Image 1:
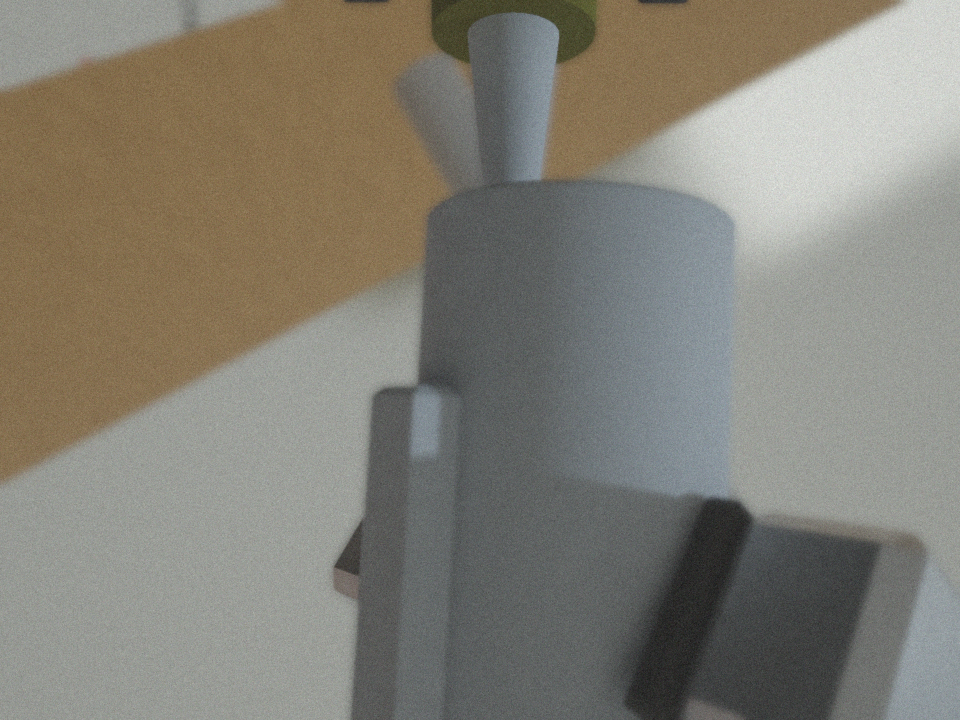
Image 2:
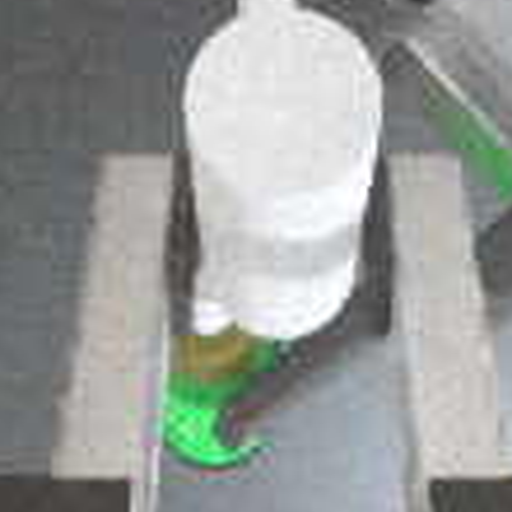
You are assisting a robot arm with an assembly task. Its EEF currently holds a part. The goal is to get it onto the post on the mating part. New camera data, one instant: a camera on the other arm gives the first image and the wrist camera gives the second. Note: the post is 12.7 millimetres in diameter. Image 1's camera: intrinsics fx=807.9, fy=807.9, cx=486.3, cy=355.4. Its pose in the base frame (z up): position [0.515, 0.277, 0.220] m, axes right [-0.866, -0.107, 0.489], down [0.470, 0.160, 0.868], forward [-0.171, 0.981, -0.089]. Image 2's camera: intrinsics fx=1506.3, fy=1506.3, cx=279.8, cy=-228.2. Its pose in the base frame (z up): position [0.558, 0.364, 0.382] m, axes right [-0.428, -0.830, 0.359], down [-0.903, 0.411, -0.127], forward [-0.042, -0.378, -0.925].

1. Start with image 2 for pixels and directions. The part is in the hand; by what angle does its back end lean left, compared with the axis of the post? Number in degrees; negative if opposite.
1

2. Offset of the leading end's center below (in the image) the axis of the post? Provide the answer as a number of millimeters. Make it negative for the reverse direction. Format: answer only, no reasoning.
-2.1

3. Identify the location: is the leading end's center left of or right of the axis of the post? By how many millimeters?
right, 8.5 mm

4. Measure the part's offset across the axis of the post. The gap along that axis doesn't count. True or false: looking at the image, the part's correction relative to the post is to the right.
False

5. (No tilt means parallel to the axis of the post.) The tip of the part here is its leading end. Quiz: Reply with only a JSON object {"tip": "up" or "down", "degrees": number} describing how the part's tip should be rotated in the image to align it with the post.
{"tip": "up", "degrees": 2}

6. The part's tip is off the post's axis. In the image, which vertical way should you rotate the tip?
Up

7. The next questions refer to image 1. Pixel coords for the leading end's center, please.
(578, 224)

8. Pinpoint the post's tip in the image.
(510, 193)

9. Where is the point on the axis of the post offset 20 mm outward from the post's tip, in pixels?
(506, 489)

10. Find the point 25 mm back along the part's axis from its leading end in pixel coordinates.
(558, 666)

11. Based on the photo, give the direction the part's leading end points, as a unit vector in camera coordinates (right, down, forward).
[0.05, -0.99, 0.09]

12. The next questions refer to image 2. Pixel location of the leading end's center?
(278, 260)

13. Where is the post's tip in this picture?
(206, 286)

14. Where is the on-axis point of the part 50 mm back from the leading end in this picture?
(283, 102)

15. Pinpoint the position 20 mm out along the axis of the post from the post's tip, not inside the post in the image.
(202, 243)

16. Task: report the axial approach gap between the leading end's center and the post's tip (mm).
4.0 mm

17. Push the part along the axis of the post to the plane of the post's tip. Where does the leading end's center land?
(277, 268)

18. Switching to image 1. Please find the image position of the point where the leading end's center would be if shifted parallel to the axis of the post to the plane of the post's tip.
(578, 157)

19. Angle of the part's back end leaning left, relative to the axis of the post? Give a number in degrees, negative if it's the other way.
2
